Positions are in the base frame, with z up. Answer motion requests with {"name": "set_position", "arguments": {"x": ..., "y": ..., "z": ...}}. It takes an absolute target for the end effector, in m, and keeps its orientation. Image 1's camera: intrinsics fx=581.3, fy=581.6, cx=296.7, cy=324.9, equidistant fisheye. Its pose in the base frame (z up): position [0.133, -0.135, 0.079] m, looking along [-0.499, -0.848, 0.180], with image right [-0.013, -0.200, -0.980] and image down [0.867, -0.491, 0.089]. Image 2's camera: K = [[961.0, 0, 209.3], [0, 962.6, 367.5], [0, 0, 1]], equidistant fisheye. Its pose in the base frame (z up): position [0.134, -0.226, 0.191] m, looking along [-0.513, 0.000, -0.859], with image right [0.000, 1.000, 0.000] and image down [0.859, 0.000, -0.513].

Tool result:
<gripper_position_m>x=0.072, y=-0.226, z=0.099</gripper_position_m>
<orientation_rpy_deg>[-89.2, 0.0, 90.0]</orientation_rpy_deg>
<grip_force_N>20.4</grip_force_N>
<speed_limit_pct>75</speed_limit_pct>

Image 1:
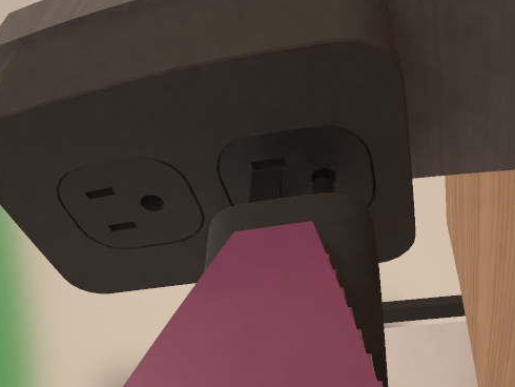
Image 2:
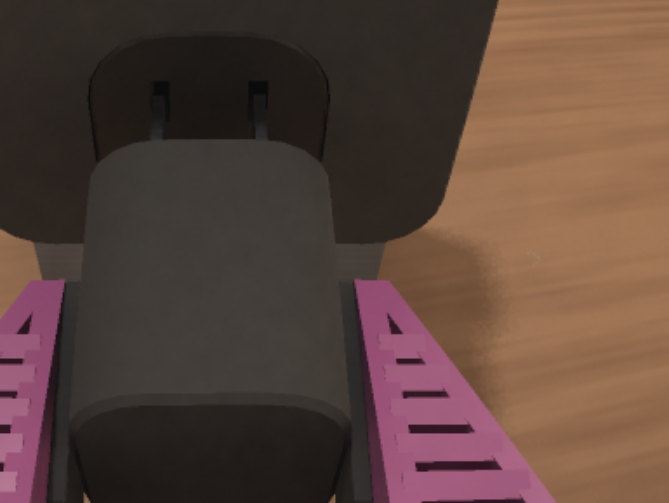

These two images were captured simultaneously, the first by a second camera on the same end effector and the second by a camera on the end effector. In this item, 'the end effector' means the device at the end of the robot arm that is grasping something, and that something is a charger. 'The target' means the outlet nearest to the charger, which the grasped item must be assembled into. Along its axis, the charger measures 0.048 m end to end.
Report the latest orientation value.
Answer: [-89.2, 0.0, 90.0]
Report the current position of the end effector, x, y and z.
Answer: x=0.072, y=-0.226, z=0.099
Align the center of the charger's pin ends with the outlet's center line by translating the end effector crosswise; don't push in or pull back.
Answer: {"name": "set_position", "arguments": {"x": 0.072, "y": -0.226, "z": 0.099}}
